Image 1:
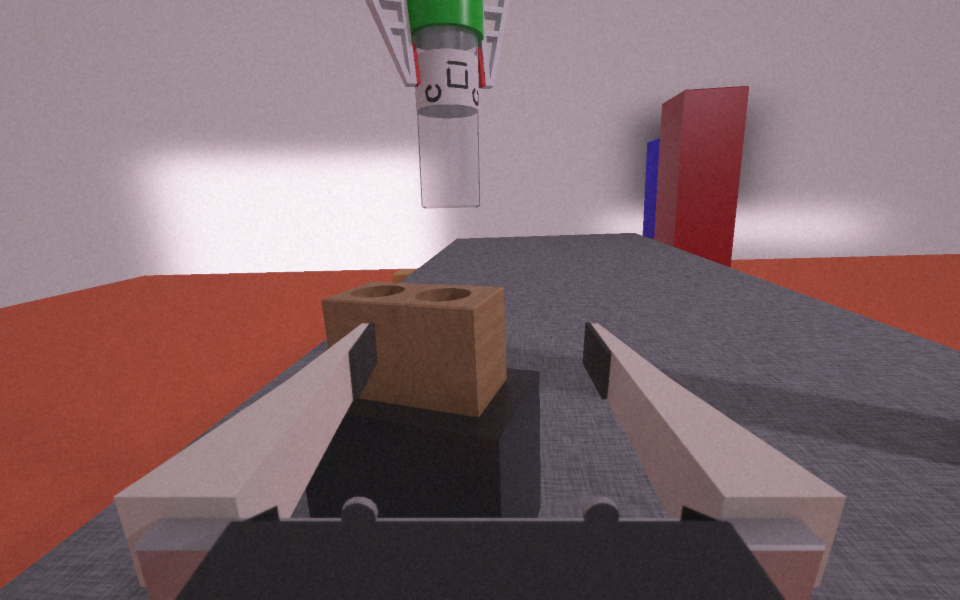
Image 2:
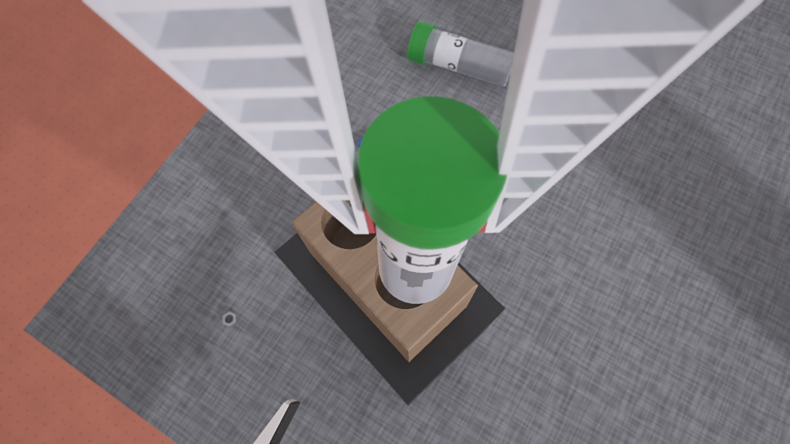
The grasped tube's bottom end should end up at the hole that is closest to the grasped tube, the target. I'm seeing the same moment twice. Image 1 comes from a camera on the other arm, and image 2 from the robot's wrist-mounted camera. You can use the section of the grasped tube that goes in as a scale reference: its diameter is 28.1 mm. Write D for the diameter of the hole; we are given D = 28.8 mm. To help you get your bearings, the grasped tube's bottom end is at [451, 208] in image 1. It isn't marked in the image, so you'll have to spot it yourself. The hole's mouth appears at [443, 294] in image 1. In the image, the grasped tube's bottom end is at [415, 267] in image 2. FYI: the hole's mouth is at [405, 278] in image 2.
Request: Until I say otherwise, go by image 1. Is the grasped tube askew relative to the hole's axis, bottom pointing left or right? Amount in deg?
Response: left, 1°
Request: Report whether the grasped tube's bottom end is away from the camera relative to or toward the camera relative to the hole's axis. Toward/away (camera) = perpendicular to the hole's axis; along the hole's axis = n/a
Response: toward
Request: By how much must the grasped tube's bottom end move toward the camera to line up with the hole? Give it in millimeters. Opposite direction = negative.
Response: -4.6
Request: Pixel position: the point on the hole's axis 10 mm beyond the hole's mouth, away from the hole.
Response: [442, 274]
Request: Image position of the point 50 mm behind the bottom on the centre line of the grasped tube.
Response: [447, 94]
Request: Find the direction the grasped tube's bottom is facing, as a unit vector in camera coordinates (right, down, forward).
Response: [0.02, 0.98, 0.21]
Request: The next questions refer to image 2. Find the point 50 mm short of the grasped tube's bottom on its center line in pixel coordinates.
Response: [423, 218]
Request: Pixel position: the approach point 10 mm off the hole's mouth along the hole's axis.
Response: [405, 272]
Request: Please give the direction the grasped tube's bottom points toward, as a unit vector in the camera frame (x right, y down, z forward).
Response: [-0.01, 0.37, 0.93]
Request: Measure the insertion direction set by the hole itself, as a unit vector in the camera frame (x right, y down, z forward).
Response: [0.03, 0.35, 0.94]
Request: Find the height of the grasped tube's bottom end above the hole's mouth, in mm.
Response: 42.7 mm
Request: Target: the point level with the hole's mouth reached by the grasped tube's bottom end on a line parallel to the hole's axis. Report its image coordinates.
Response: [414, 292]
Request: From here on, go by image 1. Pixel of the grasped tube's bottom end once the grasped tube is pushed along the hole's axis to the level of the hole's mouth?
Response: [456, 295]
